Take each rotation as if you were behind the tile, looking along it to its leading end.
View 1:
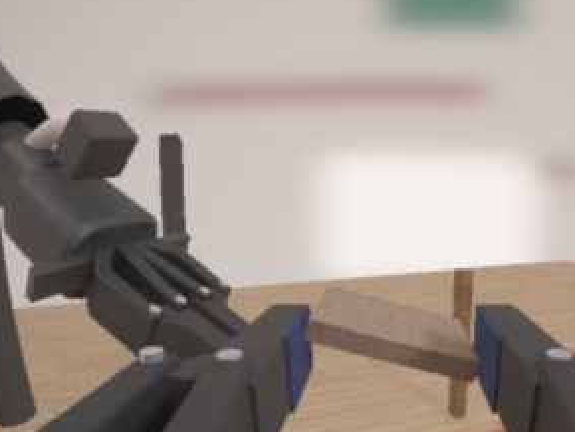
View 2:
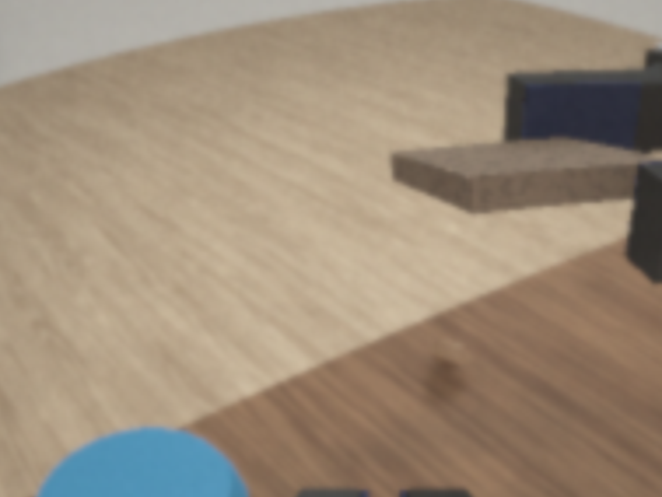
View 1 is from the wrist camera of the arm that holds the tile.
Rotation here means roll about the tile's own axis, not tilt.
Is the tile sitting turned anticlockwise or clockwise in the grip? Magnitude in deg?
Clockwise, 15°
